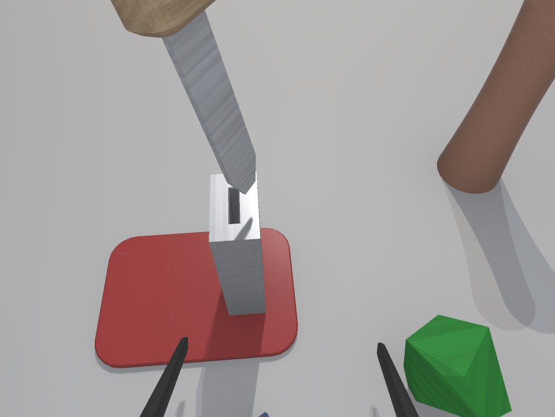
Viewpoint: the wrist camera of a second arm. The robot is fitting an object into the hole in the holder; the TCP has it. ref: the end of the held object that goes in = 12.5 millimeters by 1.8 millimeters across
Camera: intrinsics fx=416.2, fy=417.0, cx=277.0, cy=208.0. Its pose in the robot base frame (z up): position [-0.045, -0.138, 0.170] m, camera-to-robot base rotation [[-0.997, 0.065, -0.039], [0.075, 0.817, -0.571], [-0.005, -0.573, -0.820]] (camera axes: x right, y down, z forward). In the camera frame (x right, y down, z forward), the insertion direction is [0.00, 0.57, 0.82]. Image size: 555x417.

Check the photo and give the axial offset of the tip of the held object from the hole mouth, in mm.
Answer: 8.7

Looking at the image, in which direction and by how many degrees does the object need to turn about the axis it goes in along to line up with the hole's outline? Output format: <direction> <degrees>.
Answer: counterclockwise 34

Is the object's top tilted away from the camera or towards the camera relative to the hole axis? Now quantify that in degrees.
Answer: 8 deg away

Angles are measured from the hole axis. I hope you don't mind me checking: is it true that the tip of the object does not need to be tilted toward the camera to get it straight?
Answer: Yes

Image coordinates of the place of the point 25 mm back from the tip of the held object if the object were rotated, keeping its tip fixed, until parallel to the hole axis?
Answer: (243, 125)

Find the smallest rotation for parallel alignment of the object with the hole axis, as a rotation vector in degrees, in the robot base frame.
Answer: [-7, -12, 0]

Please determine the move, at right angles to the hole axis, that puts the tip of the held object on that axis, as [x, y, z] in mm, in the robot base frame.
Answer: [5.4, -0.2, 0.0]

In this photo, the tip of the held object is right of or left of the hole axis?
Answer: right

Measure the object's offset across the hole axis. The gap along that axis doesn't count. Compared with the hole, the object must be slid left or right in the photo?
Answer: Left

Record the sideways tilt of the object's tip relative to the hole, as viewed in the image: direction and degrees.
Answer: Right, 11°

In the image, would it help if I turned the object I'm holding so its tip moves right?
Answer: No

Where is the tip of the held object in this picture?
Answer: (249, 187)

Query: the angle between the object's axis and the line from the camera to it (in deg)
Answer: 47

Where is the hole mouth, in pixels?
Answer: (234, 204)

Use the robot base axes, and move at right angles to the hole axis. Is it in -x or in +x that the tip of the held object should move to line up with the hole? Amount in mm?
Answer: 5.4 mm +x

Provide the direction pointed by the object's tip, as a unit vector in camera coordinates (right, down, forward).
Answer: [0.22, 0.64, 0.74]

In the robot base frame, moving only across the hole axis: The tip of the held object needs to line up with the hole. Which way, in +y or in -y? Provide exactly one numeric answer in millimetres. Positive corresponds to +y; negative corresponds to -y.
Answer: -0.2

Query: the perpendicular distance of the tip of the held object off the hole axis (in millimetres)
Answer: 5.4
